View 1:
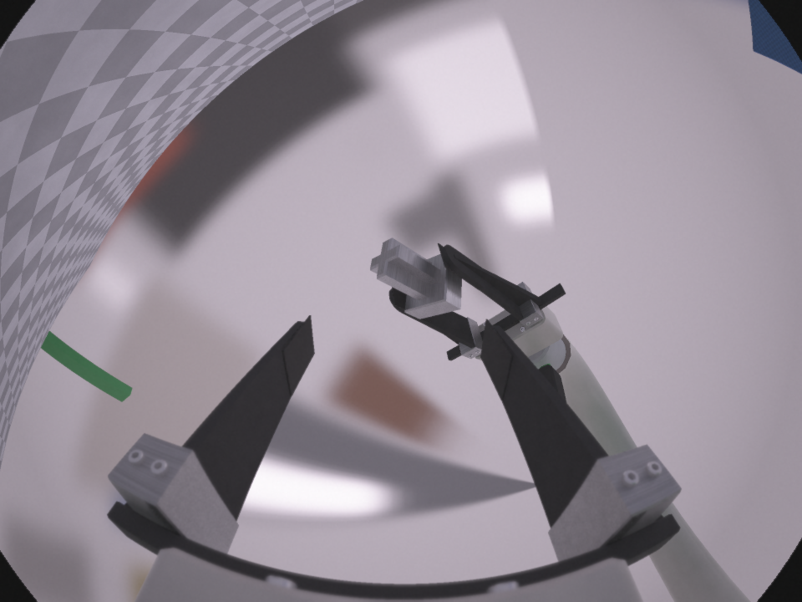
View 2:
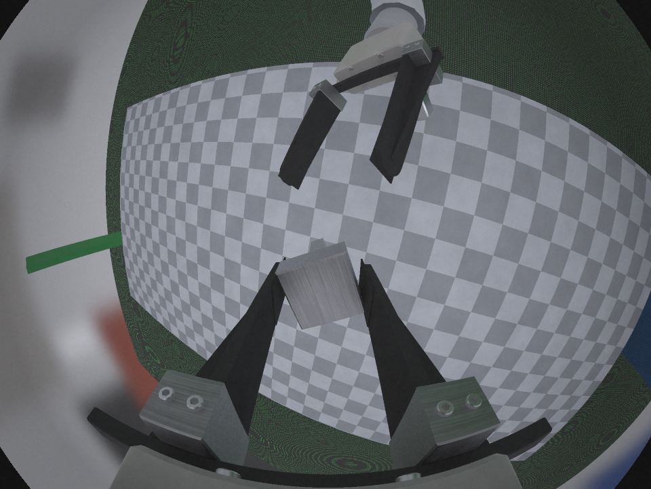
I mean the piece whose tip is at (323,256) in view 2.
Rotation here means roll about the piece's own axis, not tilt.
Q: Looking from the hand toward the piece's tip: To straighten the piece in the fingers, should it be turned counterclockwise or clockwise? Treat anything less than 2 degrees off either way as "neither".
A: clockwise
